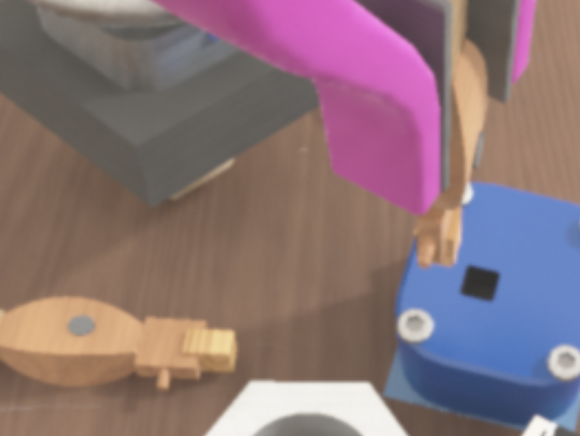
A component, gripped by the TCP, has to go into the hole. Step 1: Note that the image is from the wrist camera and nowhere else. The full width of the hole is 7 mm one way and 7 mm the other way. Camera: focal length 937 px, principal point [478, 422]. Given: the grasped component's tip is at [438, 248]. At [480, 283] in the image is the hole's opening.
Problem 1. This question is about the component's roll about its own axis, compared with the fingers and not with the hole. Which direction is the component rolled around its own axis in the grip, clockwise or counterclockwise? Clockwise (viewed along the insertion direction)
counterclockwise

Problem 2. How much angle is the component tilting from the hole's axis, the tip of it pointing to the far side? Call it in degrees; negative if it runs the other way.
0

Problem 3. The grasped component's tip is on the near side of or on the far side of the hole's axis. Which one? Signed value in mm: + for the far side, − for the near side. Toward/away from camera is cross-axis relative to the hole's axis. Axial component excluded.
-6

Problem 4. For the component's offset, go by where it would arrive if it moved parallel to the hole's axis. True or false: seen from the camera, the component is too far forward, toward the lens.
True

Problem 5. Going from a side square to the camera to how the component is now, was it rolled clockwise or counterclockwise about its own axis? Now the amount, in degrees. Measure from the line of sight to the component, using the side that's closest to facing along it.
clockwise, 13°

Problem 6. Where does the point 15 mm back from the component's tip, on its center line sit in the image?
[438, 200]

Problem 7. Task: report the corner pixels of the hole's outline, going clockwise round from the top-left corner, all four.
[467, 264], [501, 272], [493, 302], [458, 294]

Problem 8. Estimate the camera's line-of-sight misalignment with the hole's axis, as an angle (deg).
28°

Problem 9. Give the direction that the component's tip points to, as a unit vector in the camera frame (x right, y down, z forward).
[-0.04, 0.33, 0.94]

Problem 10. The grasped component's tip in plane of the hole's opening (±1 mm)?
no

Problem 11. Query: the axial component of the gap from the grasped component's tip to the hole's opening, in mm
22 mm

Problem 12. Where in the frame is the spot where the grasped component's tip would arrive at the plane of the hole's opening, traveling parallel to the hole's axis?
[438, 306]

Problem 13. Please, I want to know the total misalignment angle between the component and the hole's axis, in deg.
0°
